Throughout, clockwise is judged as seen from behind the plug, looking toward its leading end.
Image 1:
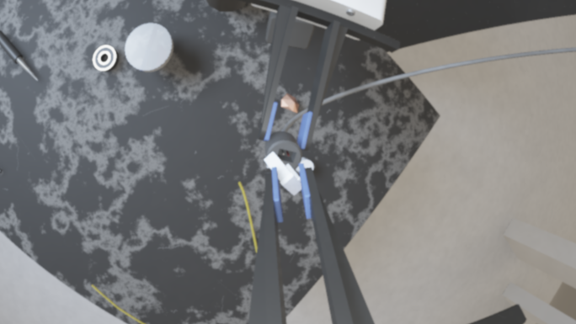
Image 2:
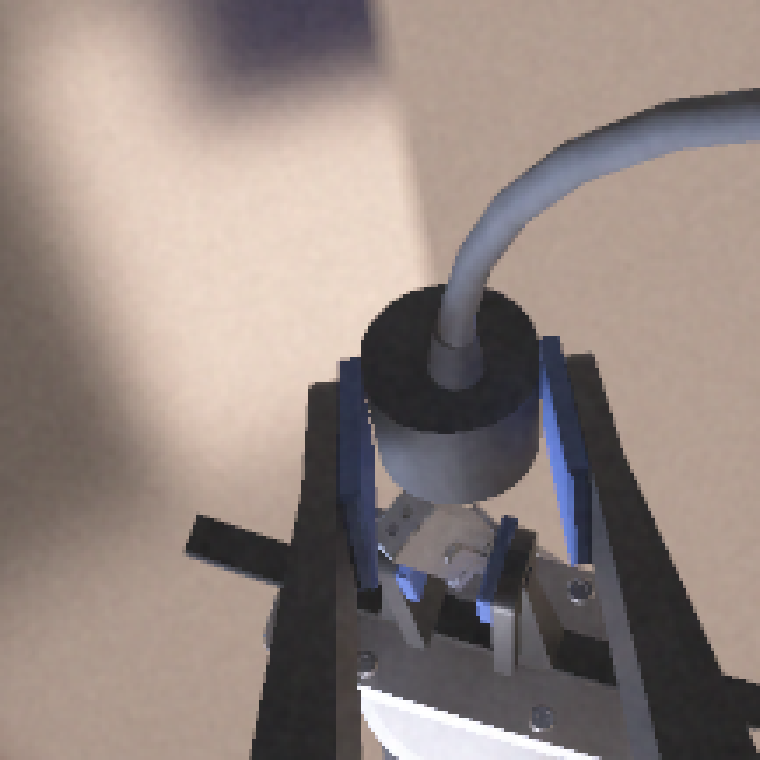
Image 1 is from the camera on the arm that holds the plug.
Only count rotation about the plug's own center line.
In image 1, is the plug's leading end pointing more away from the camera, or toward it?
Away

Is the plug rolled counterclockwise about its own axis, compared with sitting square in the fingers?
Yes
